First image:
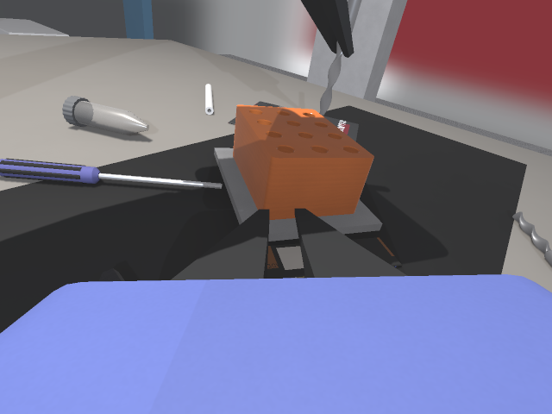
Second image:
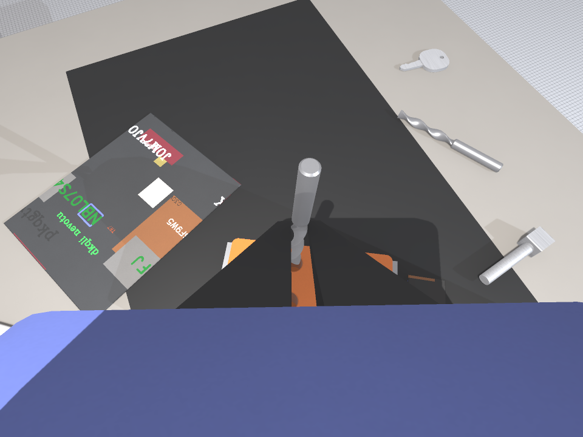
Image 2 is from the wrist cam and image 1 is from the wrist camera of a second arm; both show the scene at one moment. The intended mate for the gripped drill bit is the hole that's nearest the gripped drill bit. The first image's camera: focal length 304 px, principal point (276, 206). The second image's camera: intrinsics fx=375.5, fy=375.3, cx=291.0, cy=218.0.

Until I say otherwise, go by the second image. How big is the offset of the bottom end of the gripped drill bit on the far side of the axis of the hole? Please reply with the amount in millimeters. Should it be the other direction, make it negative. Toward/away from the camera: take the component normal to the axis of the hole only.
-1
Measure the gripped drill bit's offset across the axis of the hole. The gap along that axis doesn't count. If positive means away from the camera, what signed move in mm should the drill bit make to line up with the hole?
+1 mm
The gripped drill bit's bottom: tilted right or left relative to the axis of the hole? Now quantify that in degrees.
Left, 4°
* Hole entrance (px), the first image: (321, 124)
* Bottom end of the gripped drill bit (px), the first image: (322, 113)
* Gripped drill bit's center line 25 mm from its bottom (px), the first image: (332, 79)
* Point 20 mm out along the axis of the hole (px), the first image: (327, 98)
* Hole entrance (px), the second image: (293, 262)
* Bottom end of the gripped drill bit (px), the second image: (293, 260)
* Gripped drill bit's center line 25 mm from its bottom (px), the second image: (296, 243)
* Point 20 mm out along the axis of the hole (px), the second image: (293, 250)
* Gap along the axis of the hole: 8 mm
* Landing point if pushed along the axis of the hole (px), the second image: (293, 264)
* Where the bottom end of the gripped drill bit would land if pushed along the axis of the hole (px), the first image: (319, 124)
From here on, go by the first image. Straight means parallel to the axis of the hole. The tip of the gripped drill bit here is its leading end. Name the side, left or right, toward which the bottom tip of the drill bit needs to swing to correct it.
right
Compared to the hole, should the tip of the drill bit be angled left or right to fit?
Right.
